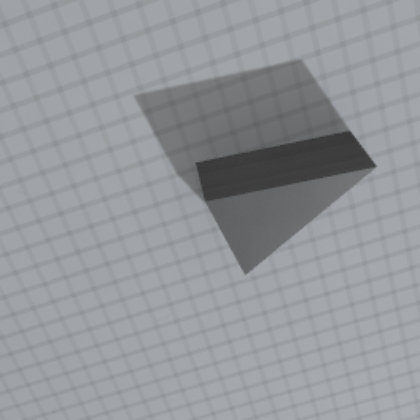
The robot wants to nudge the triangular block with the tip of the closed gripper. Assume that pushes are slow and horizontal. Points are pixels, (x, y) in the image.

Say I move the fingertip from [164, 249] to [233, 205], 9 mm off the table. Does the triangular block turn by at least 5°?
No
